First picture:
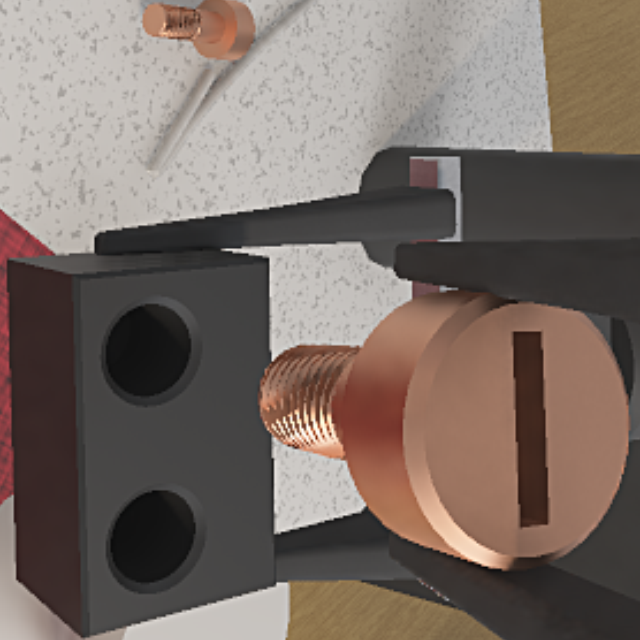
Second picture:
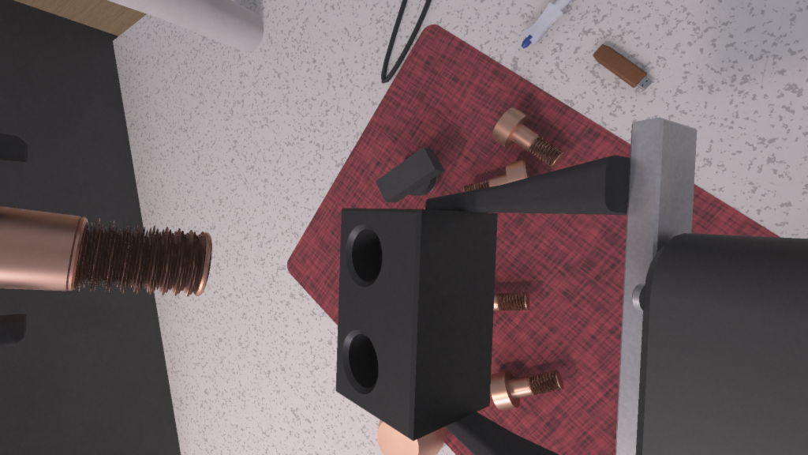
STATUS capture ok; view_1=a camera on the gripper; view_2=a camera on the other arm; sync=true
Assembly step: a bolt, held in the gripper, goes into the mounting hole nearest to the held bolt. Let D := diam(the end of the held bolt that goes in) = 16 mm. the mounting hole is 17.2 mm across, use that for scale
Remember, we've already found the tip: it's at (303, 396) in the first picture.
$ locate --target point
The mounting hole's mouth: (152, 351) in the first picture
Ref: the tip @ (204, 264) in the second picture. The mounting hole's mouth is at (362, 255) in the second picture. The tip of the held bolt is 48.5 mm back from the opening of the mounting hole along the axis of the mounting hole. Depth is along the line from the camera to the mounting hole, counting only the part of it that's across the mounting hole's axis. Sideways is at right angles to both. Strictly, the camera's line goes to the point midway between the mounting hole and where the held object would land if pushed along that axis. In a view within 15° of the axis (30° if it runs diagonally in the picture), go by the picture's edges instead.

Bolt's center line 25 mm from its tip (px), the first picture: (384, 407)
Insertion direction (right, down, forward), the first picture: [-0.57, -0.02, 0.82]
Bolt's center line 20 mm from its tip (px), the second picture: (103, 255)
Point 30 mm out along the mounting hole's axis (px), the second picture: (274, 259)
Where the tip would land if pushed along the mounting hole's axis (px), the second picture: (366, 256)
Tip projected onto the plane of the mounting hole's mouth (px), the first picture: (163, 350)
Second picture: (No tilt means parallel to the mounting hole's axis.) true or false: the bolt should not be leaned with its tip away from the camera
false
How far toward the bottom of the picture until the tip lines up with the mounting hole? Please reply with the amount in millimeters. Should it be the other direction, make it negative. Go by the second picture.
-0.4
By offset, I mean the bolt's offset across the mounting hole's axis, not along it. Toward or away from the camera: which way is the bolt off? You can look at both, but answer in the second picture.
Toward the camera
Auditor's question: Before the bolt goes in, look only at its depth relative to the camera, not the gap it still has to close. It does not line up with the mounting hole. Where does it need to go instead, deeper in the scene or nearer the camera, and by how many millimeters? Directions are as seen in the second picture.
Deeper in the scene, 2.1 mm
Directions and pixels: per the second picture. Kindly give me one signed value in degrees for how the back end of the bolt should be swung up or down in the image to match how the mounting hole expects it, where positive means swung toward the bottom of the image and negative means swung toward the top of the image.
+8°
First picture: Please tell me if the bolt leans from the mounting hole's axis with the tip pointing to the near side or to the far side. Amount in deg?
Far side, 9 degrees
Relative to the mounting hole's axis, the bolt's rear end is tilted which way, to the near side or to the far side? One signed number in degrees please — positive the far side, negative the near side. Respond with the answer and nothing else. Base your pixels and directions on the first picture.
-9
